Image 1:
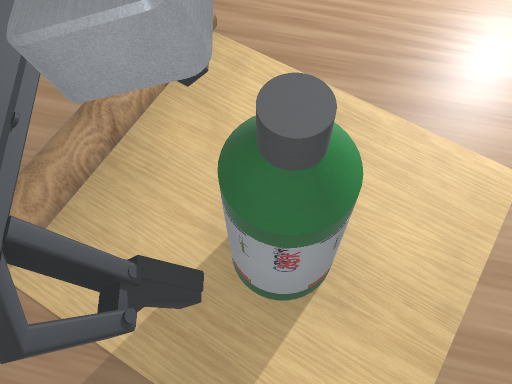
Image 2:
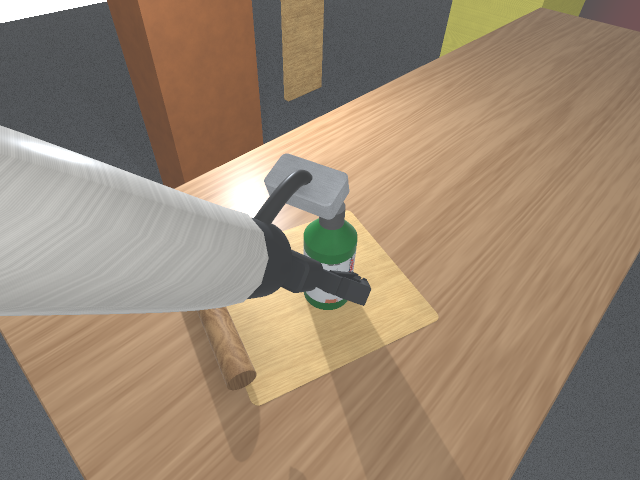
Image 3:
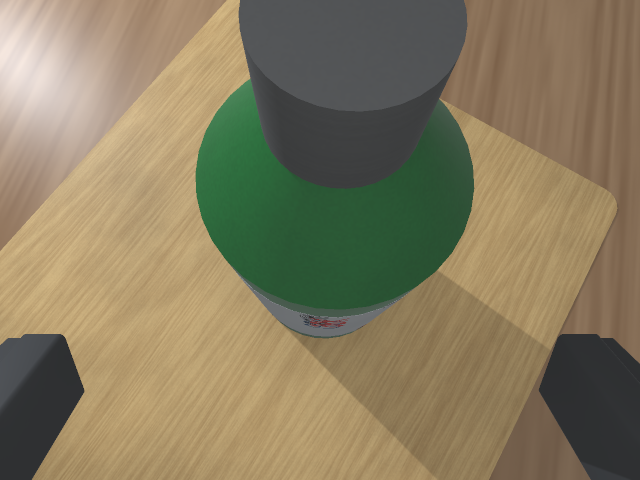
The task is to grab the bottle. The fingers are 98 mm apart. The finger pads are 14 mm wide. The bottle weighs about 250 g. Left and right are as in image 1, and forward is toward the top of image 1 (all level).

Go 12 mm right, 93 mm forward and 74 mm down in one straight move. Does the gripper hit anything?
Yes
